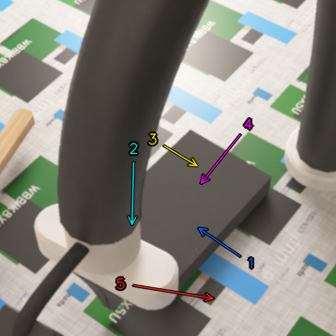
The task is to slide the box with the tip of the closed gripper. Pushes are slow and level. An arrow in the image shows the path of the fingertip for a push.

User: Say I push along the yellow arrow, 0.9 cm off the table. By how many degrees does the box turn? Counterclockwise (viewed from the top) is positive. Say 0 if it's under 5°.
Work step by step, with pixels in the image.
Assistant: The push goes from (163, 145) to (196, 165).
In the image, it goes mostly right.
The center of mass is at (180, 209).
The push's line passes above the center of mass.
Pushing right, above the center of mass, turns it clockwise.
Answer: -18
